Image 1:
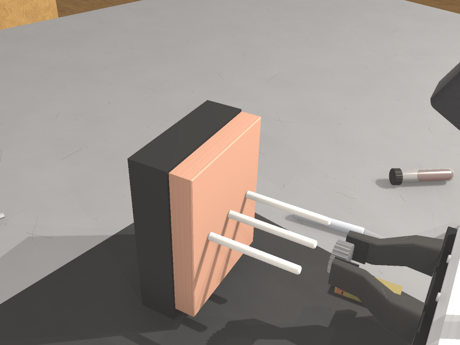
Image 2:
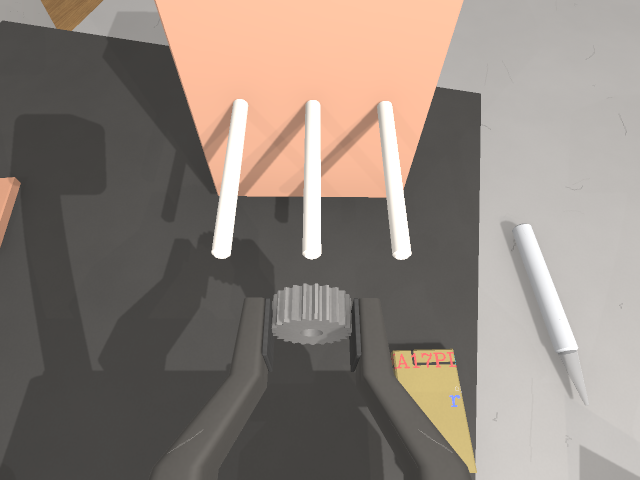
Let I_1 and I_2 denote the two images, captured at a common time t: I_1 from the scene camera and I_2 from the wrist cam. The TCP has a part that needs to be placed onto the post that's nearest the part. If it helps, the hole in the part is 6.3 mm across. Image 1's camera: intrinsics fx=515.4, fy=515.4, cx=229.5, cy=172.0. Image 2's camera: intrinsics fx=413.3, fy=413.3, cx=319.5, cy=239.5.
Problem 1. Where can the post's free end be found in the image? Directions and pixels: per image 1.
[316, 245]
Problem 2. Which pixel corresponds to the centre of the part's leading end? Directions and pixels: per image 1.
[333, 255]
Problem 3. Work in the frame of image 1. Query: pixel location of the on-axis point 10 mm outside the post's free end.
[331, 250]
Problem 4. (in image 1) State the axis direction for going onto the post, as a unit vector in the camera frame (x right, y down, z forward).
[-0.88, -0.29, 0.39]
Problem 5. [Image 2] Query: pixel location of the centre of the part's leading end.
[312, 299]
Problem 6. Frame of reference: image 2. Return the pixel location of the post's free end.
[311, 256]
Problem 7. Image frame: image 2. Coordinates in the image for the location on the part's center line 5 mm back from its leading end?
[311, 316]
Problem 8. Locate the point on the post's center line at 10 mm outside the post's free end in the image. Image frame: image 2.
[311, 288]
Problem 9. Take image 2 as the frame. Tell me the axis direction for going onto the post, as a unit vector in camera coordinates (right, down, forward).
[0.00, -0.86, 0.50]
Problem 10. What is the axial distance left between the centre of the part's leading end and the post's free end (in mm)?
12.0 mm
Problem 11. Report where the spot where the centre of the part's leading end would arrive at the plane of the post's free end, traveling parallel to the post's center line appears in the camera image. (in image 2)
[312, 261]
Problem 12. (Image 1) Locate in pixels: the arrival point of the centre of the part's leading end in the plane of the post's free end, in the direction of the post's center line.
[315, 249]
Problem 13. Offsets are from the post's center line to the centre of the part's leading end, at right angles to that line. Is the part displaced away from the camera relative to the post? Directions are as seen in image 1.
Yes
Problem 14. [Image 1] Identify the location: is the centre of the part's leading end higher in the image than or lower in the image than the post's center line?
lower
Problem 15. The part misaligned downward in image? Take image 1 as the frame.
Yes
